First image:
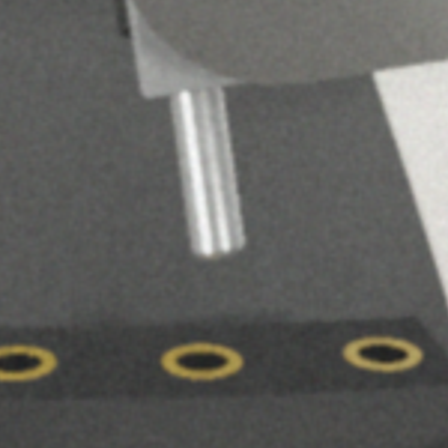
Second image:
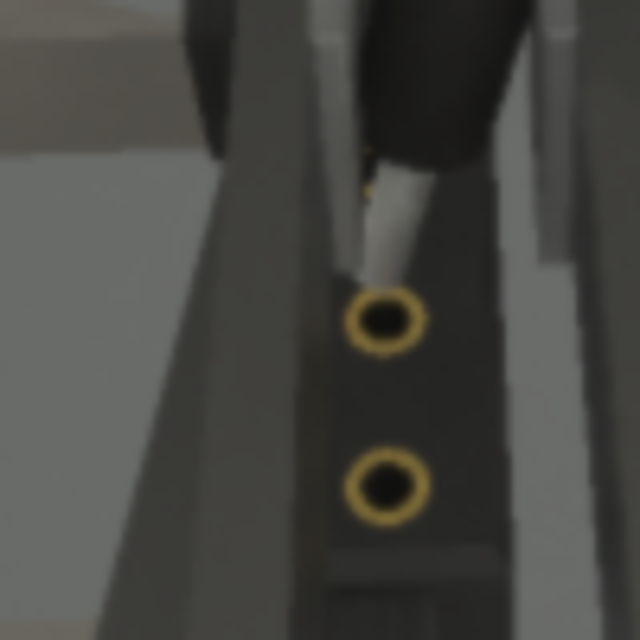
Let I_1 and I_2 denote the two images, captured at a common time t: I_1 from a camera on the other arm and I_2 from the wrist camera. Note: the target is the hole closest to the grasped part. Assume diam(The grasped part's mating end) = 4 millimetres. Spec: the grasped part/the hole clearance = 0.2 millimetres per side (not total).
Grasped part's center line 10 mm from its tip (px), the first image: [200, 127]
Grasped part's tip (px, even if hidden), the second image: [377, 276]
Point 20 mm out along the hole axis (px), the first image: [203, 112]
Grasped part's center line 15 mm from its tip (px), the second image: [413, 146]
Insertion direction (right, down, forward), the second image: [-0.02, 0.52, 0.85]

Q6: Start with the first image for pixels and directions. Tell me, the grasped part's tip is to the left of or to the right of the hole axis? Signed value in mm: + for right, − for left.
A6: 1.2

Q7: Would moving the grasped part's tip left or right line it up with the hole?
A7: Left
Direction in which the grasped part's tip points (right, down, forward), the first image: [0.14, 0.99, -0.06]
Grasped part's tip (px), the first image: [219, 255]

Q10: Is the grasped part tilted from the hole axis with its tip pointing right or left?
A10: Right

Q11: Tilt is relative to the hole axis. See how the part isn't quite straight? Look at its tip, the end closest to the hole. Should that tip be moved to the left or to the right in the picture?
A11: Left
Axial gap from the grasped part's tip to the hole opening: 8.9 mm

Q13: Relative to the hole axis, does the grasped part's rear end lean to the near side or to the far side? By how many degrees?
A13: 12.6 degrees to the far side

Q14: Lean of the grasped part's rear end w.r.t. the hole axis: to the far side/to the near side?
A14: Far side
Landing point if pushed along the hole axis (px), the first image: [217, 361]
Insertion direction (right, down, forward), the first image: [0.01, 0.99, 0.17]
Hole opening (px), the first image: [202, 361]
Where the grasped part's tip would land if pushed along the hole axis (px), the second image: [384, 333]
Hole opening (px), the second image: [385, 319]
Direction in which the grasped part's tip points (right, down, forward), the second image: [-0.24, 0.63, 0.74]
